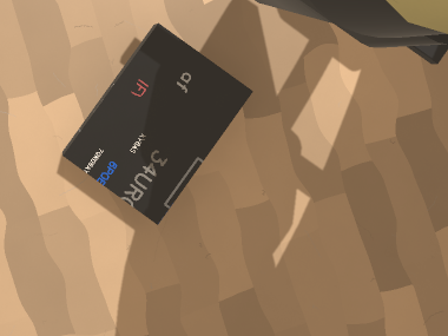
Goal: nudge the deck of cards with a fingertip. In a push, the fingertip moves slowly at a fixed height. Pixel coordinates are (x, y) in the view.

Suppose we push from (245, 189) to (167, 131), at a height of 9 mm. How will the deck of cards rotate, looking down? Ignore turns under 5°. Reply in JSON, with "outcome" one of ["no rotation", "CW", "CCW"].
{"outcome": "no rotation"}
